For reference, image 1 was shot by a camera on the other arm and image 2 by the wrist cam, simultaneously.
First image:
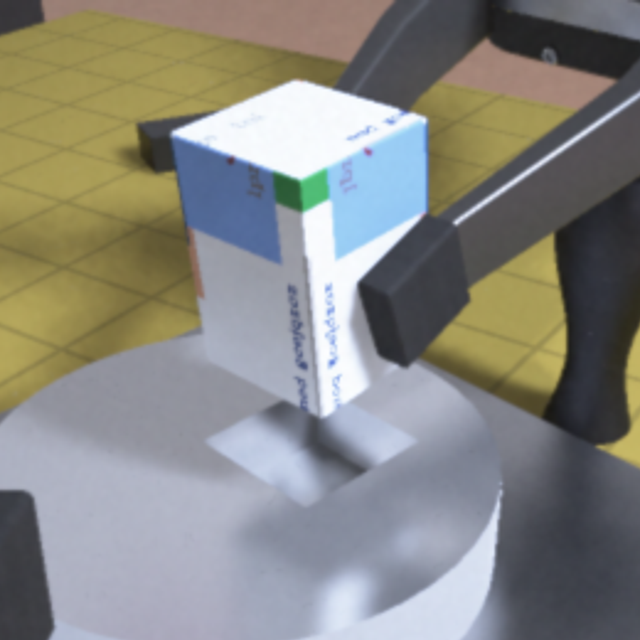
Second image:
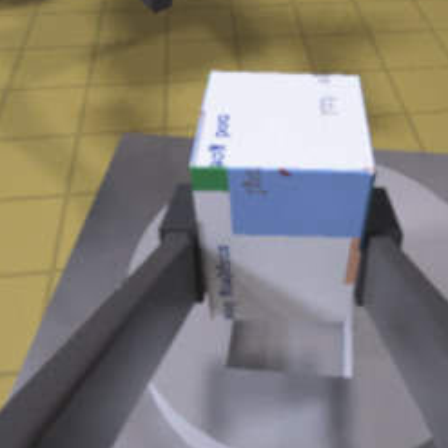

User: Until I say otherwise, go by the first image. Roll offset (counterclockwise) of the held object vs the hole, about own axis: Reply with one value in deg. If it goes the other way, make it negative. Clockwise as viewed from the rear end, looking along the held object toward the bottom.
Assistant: 4
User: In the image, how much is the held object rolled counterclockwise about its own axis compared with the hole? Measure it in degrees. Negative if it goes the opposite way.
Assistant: 4
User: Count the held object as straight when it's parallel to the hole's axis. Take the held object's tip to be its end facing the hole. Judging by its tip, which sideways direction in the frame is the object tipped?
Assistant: Right
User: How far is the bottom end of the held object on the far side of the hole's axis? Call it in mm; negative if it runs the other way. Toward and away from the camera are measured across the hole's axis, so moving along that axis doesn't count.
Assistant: -3.7
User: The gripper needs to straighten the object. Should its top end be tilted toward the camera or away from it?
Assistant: away
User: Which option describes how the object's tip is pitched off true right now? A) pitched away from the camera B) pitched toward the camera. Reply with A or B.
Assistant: A
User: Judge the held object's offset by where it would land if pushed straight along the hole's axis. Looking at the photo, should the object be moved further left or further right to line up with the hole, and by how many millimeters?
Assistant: Further left, 2.9 mm
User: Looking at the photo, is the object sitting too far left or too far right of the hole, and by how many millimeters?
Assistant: Too far right, 2.9 mm
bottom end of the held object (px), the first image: [318, 355]
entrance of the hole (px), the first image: [311, 440]
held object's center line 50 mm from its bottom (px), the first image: [299, 141]
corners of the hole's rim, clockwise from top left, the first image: [202, 440], [315, 383], [419, 440], [305, 507]
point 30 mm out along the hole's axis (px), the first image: [305, 335]
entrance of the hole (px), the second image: [292, 317]
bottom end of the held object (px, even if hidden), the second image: [280, 268]
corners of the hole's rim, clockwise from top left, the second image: [241, 266], [350, 274], [352, 377], [225, 368]
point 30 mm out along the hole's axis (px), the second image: [296, 264]
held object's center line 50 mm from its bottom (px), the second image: [284, 127]
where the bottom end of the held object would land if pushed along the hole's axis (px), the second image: [278, 316]
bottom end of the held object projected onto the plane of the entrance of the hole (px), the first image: [322, 448]
